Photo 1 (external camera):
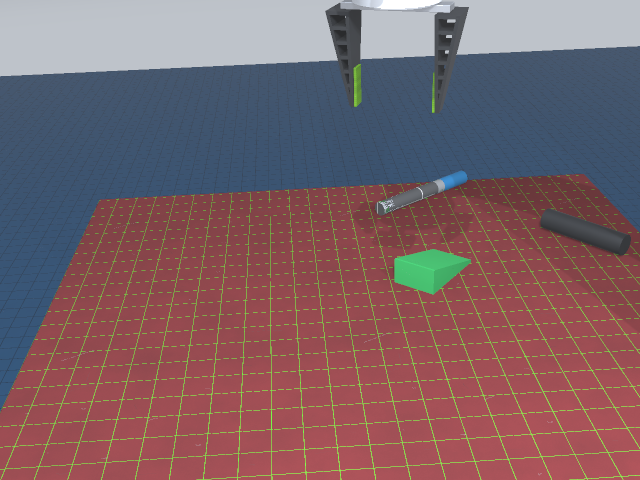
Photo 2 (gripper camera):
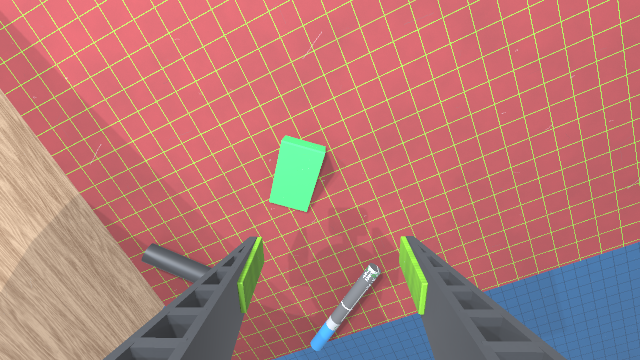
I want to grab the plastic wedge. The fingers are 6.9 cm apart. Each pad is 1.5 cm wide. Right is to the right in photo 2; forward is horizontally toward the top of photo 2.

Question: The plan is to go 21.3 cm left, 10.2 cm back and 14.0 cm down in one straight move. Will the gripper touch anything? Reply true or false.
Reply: false
